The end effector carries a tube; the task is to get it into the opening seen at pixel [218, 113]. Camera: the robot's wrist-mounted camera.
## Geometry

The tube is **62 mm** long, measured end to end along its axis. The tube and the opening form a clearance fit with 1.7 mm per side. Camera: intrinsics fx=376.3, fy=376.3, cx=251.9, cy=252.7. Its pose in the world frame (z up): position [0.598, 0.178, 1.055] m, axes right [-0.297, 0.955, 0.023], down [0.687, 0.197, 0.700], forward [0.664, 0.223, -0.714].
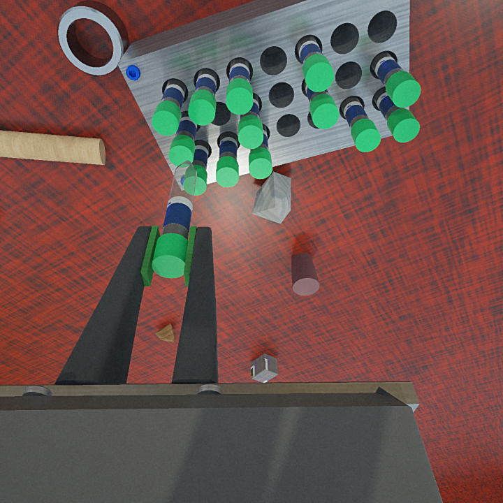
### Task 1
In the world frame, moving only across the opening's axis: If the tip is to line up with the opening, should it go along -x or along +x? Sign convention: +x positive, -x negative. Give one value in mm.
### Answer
-6.4
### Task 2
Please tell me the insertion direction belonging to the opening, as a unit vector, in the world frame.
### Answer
[0.00, 0.00, -1.00]
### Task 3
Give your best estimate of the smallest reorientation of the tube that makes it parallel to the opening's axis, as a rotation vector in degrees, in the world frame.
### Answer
[0, -2, 0]
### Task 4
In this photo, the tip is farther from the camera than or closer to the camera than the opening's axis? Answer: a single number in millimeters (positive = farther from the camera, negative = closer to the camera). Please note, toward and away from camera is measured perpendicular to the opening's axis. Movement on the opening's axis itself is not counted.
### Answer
+5.5
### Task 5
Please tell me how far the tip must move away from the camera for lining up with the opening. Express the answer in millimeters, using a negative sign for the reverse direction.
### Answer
-5.5
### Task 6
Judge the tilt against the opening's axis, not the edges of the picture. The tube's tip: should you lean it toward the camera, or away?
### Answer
away
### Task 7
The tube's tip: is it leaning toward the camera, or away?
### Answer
toward
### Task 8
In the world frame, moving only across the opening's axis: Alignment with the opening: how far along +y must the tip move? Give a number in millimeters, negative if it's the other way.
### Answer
+10.5
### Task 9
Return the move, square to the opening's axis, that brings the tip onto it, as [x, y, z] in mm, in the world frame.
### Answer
[-6.4, 10.5, 0.0]
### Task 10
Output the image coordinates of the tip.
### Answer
(187, 162)
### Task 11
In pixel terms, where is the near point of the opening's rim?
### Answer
(220, 101)
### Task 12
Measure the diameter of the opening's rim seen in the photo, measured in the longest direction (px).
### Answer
25
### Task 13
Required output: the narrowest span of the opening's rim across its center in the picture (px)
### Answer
24
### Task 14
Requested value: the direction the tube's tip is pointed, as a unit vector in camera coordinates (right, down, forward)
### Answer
[-0.02, -0.72, 0.69]
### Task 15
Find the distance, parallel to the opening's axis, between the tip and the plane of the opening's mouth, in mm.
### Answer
42.1 mm
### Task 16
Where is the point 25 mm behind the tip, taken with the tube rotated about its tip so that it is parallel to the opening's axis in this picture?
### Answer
(181, 195)
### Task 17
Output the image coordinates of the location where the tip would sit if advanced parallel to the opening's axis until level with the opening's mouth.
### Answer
(195, 119)
